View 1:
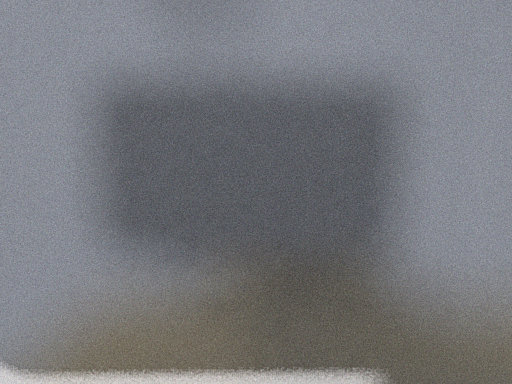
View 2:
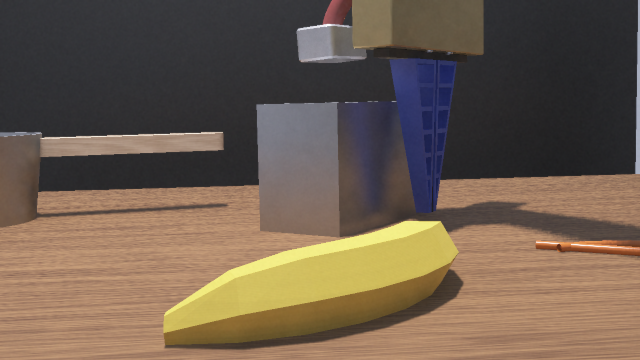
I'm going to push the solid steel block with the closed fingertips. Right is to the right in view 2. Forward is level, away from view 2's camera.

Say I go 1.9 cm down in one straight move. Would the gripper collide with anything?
Yes.
